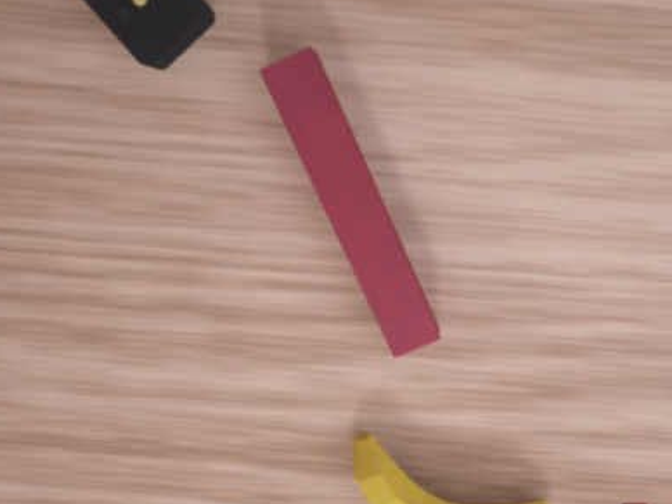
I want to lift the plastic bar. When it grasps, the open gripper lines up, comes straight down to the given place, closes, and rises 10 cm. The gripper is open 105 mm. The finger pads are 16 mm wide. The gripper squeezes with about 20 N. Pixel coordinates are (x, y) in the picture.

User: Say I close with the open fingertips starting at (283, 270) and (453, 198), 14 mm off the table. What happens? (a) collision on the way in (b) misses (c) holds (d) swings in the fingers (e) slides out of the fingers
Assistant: c
